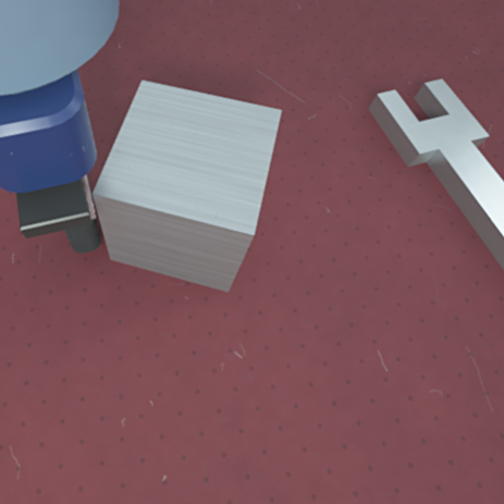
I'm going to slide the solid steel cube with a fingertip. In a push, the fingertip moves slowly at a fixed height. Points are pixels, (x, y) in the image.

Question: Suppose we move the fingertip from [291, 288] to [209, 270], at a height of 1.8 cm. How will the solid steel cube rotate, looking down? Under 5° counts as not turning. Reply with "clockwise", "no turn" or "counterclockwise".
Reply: clockwise
